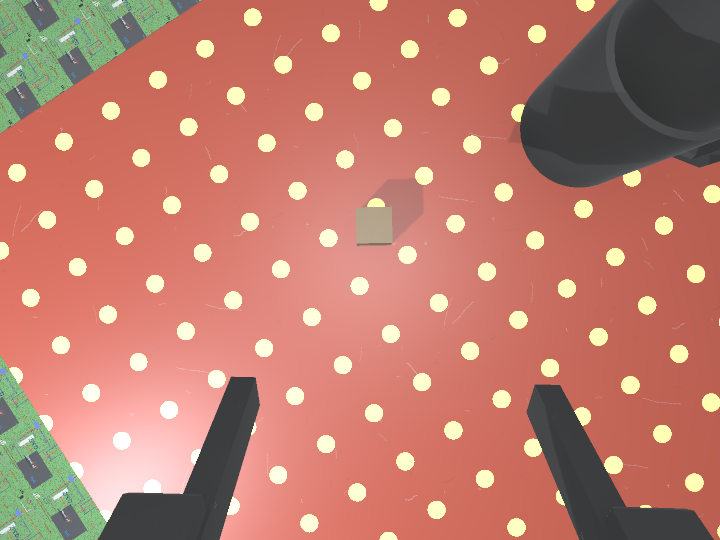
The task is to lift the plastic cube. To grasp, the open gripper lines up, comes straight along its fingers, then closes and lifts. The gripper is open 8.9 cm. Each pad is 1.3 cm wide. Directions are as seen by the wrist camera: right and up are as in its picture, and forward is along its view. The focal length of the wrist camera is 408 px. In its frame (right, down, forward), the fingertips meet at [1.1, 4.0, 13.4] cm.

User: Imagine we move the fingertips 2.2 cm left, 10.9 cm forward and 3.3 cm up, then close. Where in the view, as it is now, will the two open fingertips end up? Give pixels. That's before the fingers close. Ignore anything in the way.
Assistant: [267, 281] and [417, 284]

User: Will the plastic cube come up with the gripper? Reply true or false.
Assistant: false
